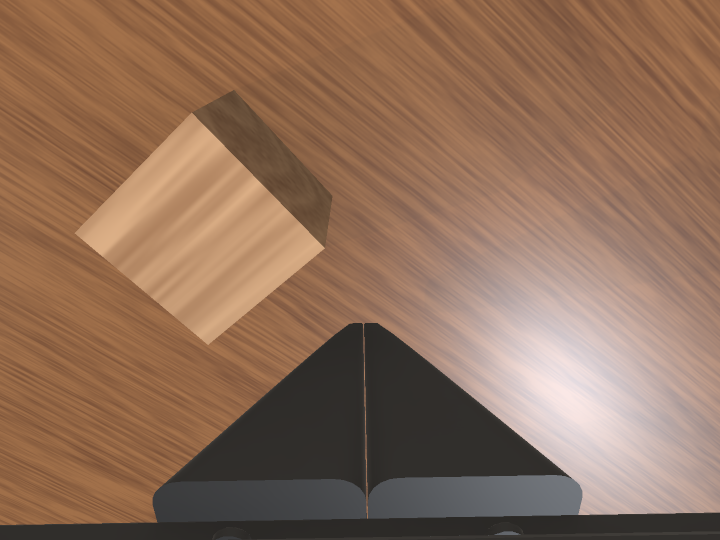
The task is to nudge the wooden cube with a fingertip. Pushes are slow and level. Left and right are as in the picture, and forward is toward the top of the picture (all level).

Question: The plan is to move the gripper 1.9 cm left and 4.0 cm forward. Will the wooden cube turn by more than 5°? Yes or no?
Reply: Yes

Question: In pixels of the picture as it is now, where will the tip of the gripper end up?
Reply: (270, 174)

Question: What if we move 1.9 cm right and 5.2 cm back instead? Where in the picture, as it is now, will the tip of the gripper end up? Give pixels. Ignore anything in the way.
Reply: (429, 491)

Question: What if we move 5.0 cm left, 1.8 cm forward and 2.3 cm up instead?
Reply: (96, 323)

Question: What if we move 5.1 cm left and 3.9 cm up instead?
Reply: (68, 463)
